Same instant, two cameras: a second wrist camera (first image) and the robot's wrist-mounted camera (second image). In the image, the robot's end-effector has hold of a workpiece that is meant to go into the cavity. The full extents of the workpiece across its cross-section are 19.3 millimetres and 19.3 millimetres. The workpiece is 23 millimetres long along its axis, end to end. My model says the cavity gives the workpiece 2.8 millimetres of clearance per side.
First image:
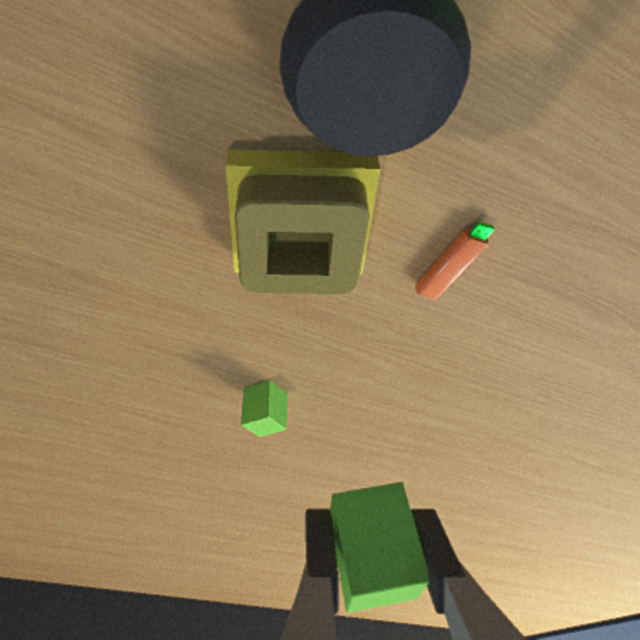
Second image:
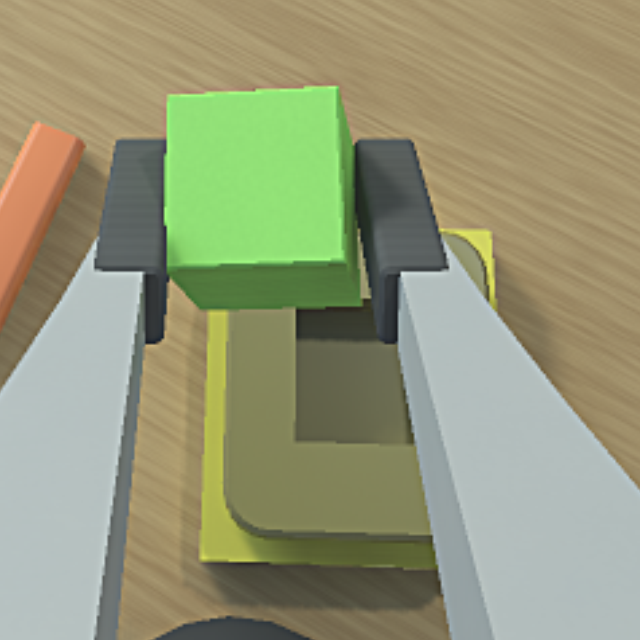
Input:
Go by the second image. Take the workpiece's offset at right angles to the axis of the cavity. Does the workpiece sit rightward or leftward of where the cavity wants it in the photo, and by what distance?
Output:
Leftward, 18.1 mm
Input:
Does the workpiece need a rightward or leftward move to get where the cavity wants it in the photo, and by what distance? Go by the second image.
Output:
Rightward, 18.1 mm
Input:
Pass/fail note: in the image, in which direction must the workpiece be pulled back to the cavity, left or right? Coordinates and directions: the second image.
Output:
Right
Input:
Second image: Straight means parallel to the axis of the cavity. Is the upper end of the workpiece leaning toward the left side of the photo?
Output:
Yes
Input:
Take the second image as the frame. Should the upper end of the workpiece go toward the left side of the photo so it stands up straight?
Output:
No
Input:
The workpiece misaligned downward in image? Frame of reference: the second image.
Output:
No
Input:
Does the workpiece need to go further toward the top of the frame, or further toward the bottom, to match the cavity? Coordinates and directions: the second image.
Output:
Further toward the bottom
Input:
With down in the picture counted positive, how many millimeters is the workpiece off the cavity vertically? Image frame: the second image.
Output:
-4.1 mm
